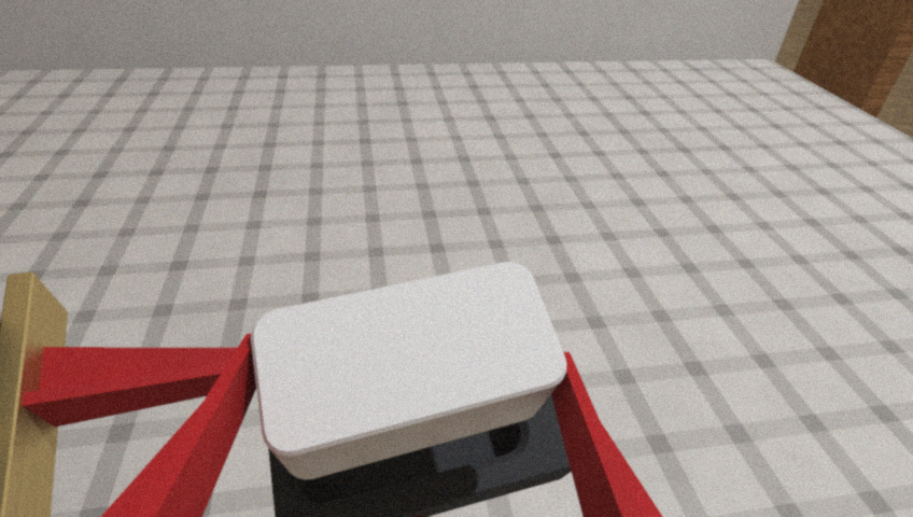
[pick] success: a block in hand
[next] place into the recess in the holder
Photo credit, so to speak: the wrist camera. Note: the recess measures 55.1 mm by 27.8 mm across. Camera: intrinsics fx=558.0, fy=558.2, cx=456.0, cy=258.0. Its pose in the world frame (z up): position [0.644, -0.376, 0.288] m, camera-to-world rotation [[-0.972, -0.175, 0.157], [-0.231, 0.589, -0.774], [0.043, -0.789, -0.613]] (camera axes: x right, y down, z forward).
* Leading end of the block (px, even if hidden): [408, 387]
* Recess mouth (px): [406, 418]
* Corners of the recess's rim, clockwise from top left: [286, 390], [495, 344], [528, 447], [300, 507]
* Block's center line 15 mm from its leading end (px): [410, 362]
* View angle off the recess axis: 15°
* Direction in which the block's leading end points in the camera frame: [-0.10, 0.51, 0.86]
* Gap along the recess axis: 22.9 mm
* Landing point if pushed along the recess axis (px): [406, 417]
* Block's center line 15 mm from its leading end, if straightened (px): [410, 361]
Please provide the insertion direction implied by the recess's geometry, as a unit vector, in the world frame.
[0.14, -0.33, -0.93]
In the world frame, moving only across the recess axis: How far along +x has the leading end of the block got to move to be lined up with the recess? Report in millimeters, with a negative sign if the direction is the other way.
-0.2
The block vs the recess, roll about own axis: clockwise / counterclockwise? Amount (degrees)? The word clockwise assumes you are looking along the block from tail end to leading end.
Counterclockwise, 1°
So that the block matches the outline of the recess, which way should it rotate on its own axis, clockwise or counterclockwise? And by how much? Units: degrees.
Clockwise, 1°
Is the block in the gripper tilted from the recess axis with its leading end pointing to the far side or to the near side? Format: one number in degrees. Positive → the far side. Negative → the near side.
+1
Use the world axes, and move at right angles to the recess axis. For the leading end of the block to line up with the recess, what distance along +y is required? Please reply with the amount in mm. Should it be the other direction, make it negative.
+0.4
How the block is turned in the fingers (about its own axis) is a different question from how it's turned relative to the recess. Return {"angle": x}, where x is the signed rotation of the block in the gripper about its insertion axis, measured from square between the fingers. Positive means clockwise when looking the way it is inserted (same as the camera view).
{"angle": -17}
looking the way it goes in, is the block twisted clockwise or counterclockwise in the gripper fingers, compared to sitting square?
counterclockwise
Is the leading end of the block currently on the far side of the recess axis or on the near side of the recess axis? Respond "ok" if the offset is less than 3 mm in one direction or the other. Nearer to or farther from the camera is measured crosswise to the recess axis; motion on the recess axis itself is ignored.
ok
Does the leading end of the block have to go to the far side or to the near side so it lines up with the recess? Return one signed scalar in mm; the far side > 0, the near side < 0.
-0.4
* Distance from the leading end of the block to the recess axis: 0.5 mm
